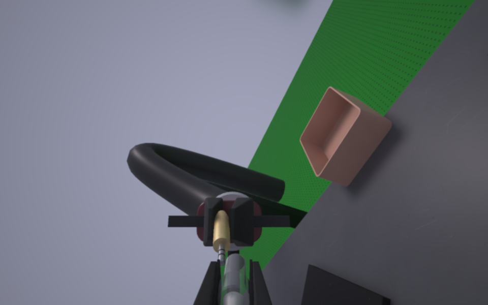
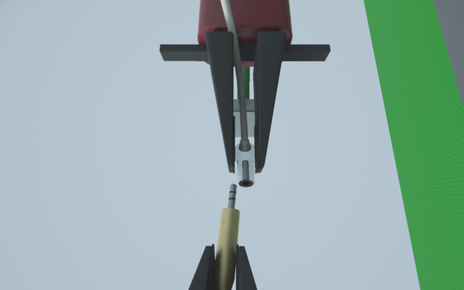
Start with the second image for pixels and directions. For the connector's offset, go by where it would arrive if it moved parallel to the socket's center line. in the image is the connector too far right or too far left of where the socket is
too far left

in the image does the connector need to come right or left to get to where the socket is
right

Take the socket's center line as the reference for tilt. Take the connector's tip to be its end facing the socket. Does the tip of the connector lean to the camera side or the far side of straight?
It leans to the camera side, by 5°.

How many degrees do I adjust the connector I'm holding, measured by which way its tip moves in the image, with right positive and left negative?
-5°

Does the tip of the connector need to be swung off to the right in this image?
No.

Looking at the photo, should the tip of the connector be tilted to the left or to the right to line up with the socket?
To the left.

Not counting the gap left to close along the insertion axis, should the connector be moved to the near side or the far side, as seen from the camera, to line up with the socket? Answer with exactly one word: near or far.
far
